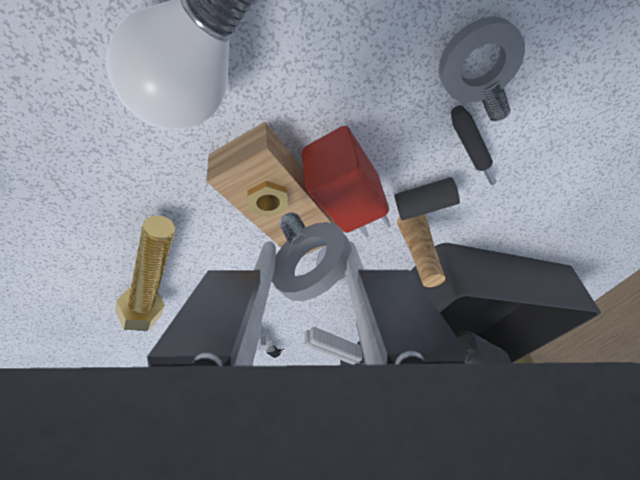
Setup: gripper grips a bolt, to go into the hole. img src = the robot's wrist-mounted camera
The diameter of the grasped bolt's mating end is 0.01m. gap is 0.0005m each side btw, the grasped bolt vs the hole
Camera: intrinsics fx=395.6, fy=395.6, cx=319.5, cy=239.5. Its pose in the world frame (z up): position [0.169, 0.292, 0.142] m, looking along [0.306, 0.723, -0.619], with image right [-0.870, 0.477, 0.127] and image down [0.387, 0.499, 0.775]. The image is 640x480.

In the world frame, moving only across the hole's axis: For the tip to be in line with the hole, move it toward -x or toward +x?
+x
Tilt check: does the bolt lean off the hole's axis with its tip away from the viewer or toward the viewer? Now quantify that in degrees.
away, 19 deg
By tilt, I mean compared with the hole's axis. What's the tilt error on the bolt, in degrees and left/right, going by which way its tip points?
10° left
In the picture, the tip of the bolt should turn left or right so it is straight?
right
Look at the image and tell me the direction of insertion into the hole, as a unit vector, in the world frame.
[0.00, 0.00, -1.00]
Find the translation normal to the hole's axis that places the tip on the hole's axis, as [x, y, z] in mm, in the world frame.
[8.3, -3.8, 0.0]
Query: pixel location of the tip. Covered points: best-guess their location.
(290,221)
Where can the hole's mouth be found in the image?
(268,202)
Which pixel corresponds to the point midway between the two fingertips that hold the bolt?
(309,253)
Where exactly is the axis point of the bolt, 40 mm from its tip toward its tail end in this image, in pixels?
(317,274)
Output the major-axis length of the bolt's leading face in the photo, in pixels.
22 px
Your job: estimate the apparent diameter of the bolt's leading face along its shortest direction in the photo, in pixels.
18 px
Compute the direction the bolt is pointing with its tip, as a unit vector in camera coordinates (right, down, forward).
[-0.31, -0.51, 0.80]
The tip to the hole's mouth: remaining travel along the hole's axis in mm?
13.3 mm
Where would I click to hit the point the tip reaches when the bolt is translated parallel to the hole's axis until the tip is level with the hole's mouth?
(287,200)
